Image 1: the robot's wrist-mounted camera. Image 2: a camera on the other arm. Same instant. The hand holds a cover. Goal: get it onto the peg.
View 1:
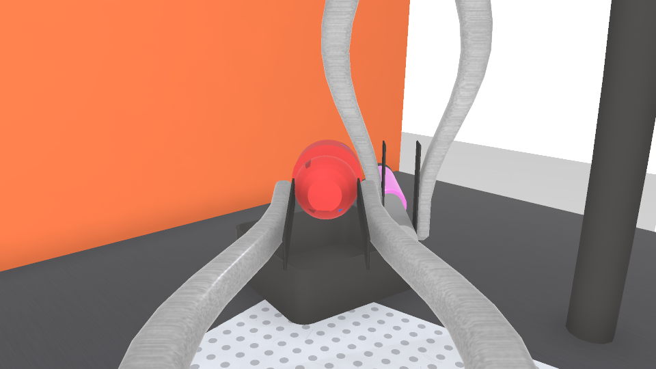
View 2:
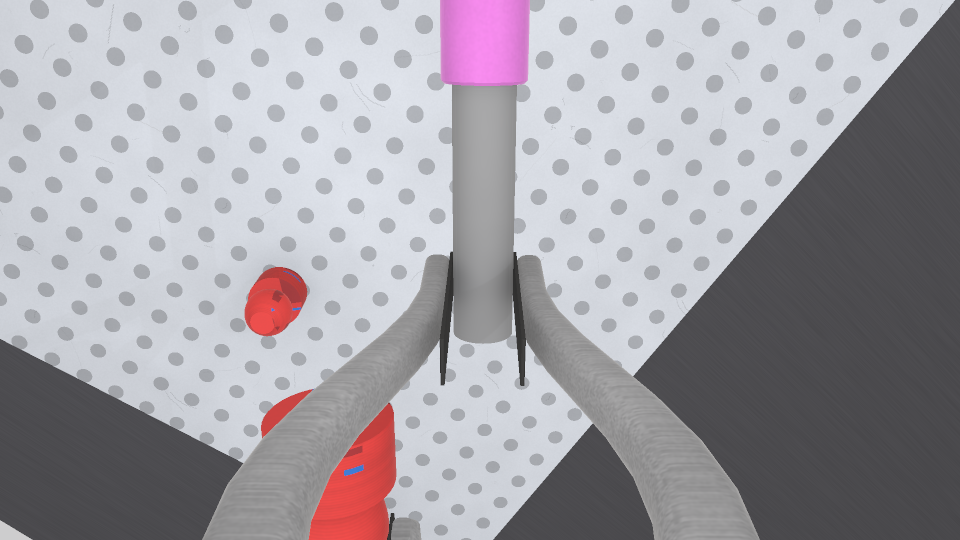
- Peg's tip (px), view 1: [401, 241]
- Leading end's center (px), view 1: [328, 171]
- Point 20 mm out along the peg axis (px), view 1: [407, 259]
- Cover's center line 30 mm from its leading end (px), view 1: [325, 190]
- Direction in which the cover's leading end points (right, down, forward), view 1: [0.03, -0.23, 0.97]
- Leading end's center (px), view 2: [328, 416]
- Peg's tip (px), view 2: [482, 331]
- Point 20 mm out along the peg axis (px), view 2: [482, 410]
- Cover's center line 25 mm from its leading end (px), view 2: [336, 525]
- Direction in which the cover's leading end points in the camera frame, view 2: [0.00, -0.95, -0.33]
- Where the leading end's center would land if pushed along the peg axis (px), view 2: [326, 391]
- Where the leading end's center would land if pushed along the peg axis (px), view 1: [328, 169]
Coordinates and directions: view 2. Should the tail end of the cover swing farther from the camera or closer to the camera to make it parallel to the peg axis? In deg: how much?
Closer, 1 degree
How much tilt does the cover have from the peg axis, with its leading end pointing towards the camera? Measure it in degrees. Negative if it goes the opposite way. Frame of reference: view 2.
1
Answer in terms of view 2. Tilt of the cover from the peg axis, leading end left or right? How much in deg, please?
0 degrees
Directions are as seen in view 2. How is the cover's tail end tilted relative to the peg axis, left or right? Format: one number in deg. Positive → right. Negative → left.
0
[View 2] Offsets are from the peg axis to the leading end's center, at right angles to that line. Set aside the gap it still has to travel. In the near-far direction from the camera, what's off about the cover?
It's too near the camera.
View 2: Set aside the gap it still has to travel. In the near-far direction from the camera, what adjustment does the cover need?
Move it farther from the camera.
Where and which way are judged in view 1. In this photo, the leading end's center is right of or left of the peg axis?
Left
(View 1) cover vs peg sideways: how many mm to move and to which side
24 mm, right
